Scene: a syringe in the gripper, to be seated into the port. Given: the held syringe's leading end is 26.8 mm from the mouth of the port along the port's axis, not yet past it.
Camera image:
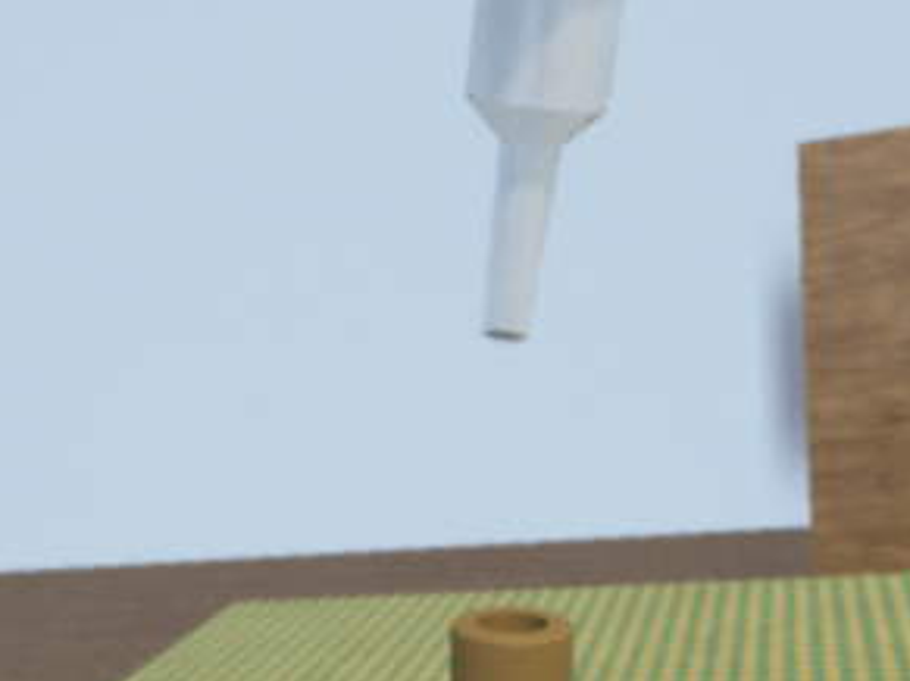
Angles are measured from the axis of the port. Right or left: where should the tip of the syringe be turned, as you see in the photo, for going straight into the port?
right
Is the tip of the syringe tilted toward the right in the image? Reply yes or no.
no
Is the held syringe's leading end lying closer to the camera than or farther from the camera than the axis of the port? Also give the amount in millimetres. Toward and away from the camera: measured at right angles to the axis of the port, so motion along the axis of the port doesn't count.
2 mm closer
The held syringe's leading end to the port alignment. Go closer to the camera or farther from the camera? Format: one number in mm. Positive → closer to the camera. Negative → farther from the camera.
-2
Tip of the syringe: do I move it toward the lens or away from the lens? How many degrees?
Toward the lens, 9°
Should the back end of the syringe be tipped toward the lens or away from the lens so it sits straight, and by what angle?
Away from the lens, 9°
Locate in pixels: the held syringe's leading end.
(504, 335)
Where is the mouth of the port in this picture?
(512, 622)
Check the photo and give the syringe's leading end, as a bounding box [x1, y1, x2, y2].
[481, 330, 527, 341]
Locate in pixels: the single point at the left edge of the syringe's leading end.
(481, 333)
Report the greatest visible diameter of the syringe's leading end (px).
45
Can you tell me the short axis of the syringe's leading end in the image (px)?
10
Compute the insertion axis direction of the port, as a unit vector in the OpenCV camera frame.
[0.00, 0.96, 0.28]
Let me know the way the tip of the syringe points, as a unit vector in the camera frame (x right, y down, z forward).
[-0.09, 0.89, 0.44]
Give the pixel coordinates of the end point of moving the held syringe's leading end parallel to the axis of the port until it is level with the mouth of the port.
(498, 626)
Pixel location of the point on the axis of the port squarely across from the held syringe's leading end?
(519, 334)
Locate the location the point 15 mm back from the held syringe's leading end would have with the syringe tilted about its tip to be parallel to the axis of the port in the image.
(508, 153)
